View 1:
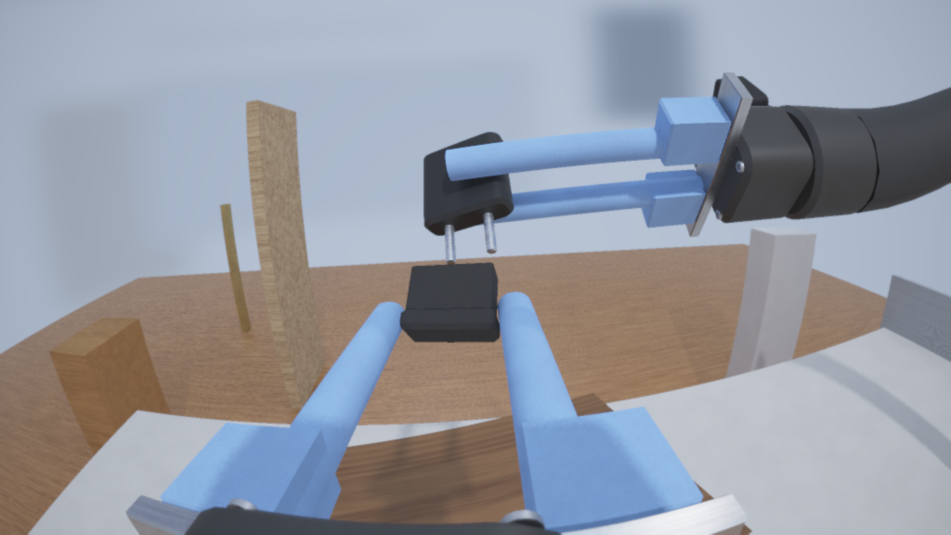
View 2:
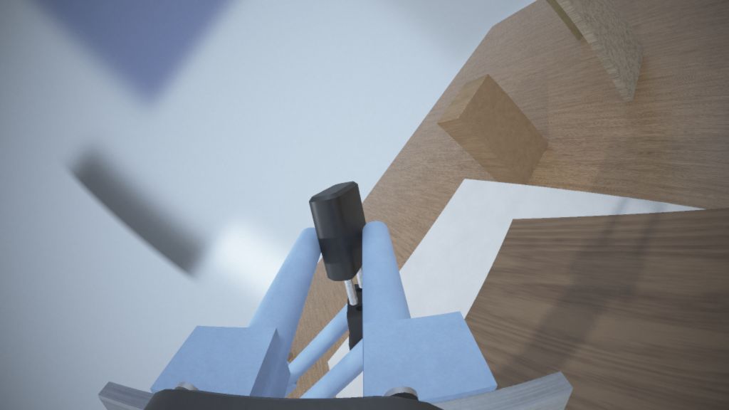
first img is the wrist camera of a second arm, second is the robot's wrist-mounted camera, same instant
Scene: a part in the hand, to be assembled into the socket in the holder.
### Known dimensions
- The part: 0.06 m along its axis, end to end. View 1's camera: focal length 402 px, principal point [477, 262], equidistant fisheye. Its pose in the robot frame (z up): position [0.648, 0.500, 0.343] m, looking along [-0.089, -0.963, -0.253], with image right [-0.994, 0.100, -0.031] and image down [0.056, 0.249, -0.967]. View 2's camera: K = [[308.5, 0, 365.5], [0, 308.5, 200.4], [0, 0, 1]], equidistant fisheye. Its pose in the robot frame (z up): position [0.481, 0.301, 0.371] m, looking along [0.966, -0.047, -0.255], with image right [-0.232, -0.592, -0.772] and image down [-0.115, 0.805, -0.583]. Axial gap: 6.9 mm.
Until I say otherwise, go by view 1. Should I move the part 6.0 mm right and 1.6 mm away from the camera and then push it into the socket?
Not yet. That move goes the wrong way. Swing the part's rear end 8° right and 4° away from the camera, pivoting on its leading end. Twist it 14° counterclockwise, as seen from its rear end. Move the part 6.0 mm left and 1.6 mm away from the camera. Then push it straight in.

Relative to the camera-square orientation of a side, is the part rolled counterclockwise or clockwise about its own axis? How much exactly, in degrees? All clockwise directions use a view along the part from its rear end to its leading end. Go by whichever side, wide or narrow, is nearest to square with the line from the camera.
clockwise, 23°

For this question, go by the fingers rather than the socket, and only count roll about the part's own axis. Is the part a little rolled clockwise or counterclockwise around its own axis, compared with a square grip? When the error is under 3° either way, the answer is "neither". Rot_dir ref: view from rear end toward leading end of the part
clockwise
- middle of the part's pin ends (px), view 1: [471, 257]
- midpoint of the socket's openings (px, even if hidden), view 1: [455, 272]
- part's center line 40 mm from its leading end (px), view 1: [465, 181]
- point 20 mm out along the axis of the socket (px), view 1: [459, 233]
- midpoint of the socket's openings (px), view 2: [360, 298]
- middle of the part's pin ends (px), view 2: [358, 294]
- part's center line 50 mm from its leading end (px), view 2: [338, 208]
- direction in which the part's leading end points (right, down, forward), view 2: [0.20, 0.96, 0.18]
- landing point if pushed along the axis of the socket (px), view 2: [360, 304]
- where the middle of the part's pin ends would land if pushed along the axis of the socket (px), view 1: [470, 272]
